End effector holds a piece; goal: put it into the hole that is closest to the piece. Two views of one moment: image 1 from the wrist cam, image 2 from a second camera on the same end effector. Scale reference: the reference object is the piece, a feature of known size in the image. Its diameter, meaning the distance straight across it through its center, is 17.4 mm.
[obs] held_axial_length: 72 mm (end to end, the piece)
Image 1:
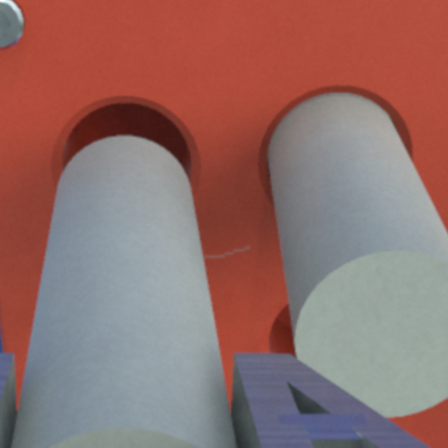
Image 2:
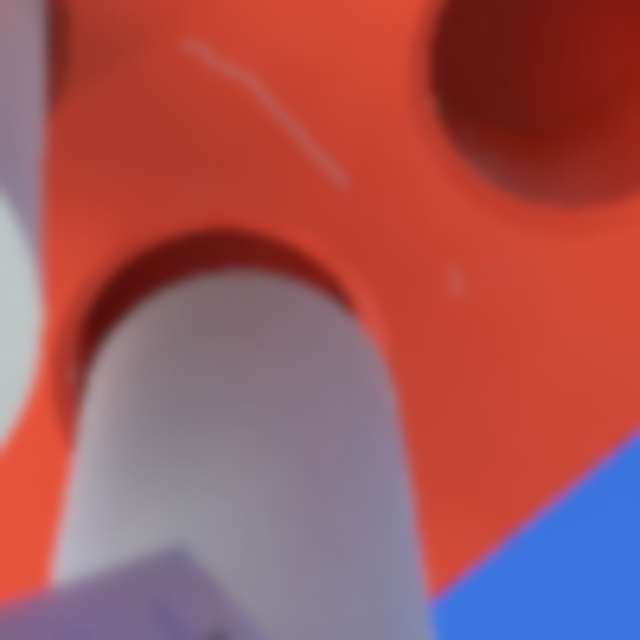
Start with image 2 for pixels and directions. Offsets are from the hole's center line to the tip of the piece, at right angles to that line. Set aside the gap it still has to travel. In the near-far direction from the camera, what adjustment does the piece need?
Move it farther from the camera.
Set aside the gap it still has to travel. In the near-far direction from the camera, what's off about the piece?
It's too near the camera.
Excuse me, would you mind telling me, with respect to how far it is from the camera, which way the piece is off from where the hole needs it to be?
Too near the camera
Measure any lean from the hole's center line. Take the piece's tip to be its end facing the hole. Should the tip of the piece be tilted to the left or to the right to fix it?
The tip should be tilted to the left.
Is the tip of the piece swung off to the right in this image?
Yes.
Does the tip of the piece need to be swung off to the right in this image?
No.
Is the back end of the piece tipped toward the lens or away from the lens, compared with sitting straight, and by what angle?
Toward the lens, 2°
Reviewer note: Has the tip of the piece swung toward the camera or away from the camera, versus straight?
The tip has swung 2° away from the camera.
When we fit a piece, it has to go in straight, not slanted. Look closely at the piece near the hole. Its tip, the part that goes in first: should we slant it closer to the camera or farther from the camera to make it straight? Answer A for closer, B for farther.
A
